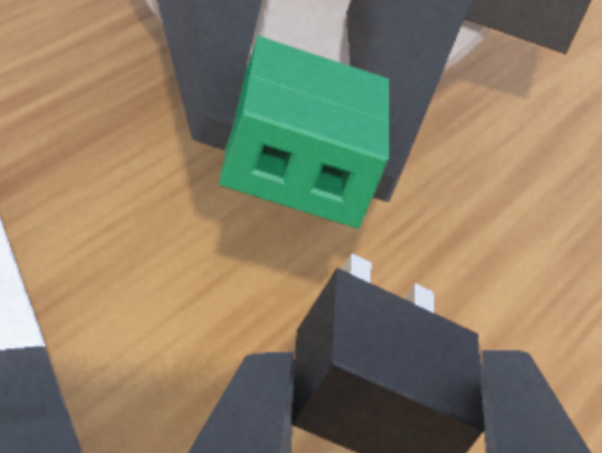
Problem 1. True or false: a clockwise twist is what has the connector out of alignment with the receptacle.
True
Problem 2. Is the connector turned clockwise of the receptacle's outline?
Yes.
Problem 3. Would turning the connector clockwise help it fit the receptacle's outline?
No.
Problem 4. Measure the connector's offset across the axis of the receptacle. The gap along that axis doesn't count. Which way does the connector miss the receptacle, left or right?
right
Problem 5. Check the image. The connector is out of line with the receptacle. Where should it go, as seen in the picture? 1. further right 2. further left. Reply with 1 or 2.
2
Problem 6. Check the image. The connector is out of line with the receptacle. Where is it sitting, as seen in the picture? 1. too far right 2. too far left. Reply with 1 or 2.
1
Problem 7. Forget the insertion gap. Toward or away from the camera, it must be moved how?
Away from the camera
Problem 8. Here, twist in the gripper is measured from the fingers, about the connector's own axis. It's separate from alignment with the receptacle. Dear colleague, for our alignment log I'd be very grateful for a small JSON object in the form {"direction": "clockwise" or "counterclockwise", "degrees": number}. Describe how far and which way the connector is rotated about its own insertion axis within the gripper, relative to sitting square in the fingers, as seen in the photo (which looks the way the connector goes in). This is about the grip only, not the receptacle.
{"direction": "clockwise", "degrees": 30}
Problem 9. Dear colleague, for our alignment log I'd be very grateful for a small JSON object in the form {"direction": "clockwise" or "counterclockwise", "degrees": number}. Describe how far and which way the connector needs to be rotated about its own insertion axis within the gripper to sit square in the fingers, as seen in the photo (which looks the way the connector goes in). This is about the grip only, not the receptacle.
{"direction": "counterclockwise", "degrees": 30}
